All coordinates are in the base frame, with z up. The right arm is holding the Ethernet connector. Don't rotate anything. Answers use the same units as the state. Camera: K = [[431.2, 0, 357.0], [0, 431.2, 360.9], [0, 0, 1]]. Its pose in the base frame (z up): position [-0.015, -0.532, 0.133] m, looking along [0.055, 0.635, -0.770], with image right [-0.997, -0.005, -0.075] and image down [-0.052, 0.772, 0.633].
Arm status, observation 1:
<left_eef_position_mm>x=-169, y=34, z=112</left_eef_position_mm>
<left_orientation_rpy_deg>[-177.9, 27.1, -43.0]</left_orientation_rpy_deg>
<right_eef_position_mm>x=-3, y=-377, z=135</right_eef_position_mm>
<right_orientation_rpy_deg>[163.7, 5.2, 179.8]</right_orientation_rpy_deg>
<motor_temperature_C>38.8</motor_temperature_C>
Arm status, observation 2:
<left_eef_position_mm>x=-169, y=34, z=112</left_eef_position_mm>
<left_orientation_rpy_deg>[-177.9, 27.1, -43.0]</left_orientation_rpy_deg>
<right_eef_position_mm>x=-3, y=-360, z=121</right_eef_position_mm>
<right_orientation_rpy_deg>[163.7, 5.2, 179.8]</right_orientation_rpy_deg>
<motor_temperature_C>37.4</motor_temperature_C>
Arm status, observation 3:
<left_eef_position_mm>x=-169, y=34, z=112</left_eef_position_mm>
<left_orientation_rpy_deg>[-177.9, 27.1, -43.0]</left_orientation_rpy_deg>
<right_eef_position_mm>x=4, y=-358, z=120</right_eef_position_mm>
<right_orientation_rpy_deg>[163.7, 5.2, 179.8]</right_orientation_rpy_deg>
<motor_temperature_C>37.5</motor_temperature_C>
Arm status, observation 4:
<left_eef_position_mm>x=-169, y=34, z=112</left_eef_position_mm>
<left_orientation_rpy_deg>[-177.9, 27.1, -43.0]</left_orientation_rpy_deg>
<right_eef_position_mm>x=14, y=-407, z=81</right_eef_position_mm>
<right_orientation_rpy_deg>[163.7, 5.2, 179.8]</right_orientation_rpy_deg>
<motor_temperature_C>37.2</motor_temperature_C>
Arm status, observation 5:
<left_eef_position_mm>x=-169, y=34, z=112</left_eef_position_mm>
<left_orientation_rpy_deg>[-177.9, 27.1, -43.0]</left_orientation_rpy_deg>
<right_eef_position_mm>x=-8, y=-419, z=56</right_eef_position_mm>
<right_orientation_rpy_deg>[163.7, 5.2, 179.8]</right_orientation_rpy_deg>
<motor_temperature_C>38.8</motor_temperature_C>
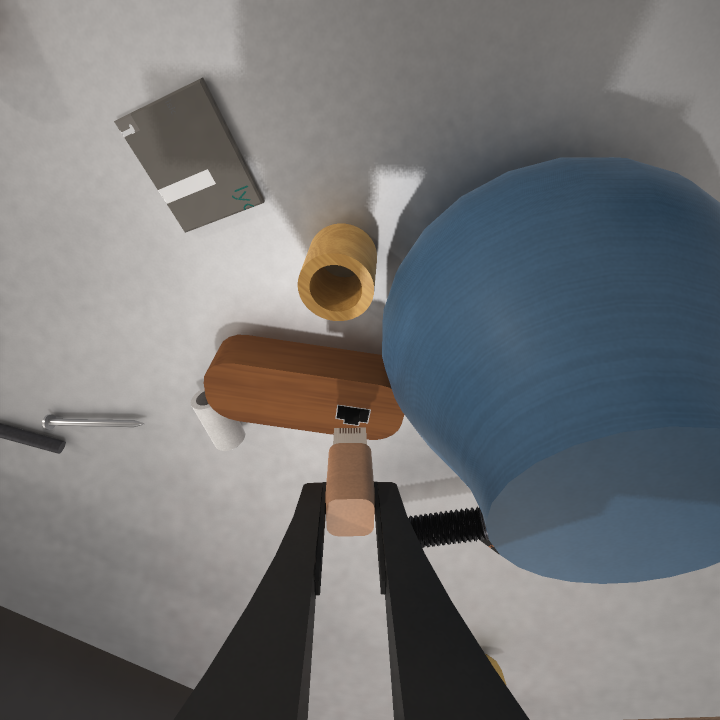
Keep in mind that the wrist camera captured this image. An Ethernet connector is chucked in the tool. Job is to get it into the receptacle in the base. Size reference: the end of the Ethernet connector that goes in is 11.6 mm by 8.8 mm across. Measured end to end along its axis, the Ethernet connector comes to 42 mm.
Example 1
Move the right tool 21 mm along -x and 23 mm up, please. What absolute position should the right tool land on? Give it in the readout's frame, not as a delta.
x=-29, y=-419, z=79
